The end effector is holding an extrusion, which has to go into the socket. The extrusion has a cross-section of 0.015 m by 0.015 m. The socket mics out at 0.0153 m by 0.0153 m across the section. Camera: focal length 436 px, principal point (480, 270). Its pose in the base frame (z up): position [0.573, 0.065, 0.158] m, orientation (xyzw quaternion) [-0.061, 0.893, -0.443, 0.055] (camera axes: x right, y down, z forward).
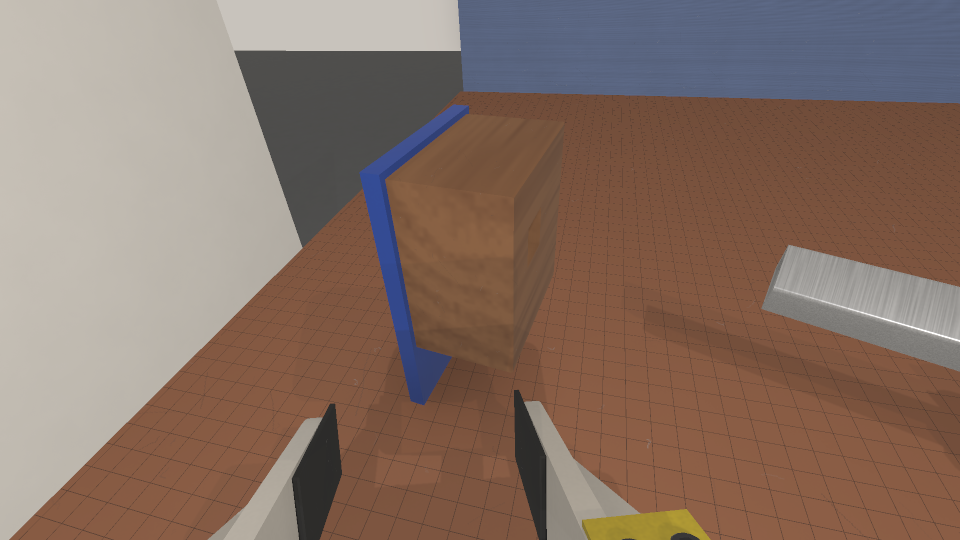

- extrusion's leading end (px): (774, 277)
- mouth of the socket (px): (534, 237)
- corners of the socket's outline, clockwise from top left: (541, 206), (539, 244), (527, 268), (528, 229)
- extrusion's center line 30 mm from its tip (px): (910, 316)
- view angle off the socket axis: 77.8°
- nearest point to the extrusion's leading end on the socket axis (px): (774, 277)
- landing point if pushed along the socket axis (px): (534, 237)
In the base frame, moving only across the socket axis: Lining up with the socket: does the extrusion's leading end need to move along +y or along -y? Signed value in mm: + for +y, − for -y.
-0.1
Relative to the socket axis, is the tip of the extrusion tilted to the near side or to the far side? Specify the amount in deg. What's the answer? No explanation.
far side, 11.3°
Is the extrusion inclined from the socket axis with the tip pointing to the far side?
yes
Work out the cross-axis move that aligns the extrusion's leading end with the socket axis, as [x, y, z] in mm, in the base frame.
[0.0, -0.1, 0.0]
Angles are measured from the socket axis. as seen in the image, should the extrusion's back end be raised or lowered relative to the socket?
it should be raised.
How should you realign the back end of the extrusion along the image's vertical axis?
Tilt it up
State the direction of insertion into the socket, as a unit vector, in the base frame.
[0.98, -0.21, 0.00]
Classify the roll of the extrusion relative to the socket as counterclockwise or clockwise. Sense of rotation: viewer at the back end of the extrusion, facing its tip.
counterclockwise
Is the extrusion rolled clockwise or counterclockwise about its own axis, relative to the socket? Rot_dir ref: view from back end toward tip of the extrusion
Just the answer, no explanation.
counterclockwise
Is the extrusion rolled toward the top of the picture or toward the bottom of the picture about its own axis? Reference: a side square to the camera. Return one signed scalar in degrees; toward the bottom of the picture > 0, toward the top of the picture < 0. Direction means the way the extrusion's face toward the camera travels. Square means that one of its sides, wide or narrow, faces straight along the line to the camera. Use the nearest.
-28.2
